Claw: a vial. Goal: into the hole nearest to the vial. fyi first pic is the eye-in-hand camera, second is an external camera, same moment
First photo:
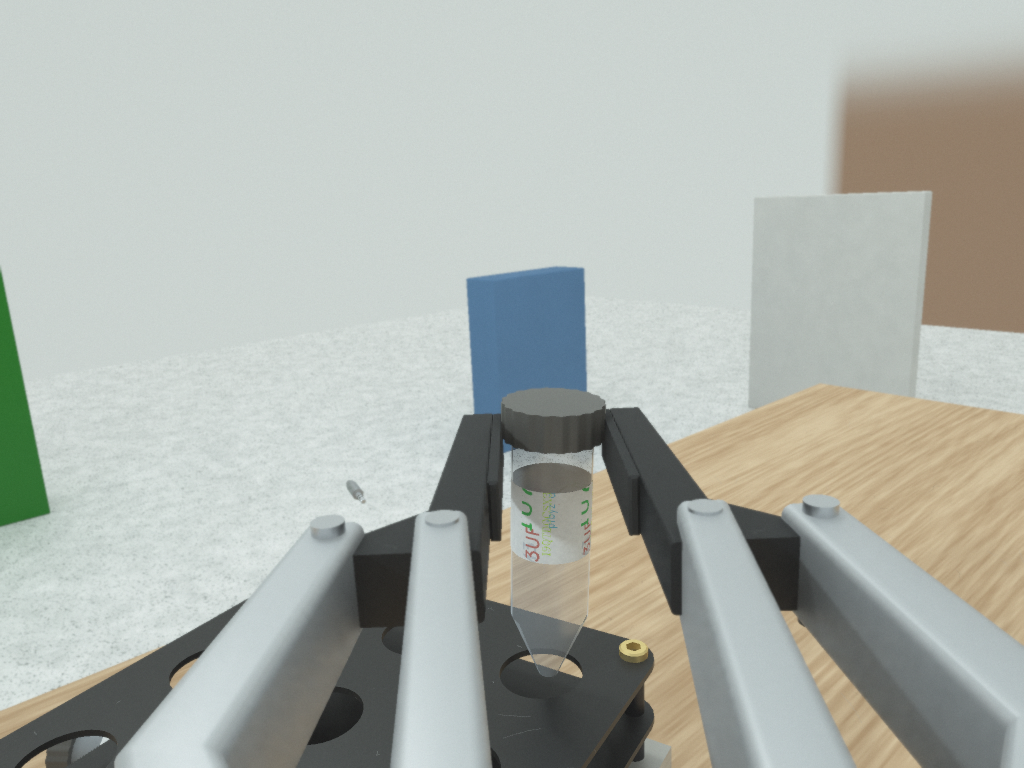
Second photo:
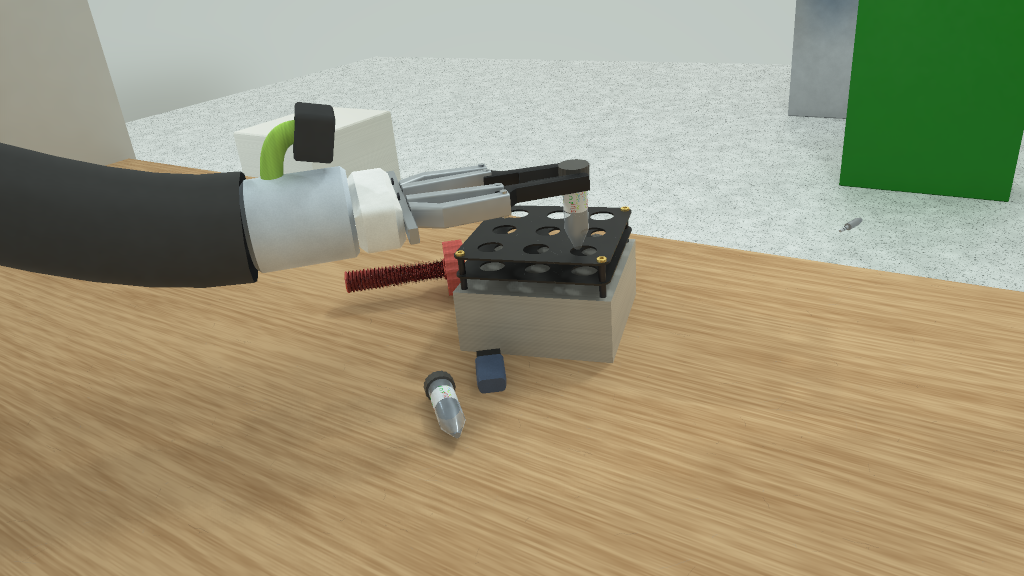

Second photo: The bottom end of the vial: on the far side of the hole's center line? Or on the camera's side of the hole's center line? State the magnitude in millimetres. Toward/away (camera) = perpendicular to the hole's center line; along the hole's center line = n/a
2.9 mm to the camera's side
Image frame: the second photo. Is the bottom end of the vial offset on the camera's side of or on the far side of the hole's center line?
Camera's side
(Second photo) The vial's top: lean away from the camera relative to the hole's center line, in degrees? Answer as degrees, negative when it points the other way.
-3
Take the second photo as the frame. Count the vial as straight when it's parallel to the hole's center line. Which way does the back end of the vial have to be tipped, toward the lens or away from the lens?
Away from the lens
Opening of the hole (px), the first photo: (540, 672)
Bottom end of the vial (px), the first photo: (548, 671)
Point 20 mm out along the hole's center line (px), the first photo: (537, 593)
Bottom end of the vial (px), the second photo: (577, 248)
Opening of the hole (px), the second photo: (583, 250)
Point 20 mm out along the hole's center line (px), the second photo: (582, 224)
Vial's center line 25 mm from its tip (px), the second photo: (576, 216)
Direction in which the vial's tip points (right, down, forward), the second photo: [0.09, 0.87, 0.48]
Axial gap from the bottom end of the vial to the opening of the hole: 3.3 mm
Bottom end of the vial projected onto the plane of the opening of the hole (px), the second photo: (578, 252)
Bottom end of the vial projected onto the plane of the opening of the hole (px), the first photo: (548, 684)
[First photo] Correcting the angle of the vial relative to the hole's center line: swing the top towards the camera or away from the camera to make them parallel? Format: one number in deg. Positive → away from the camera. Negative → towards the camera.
1
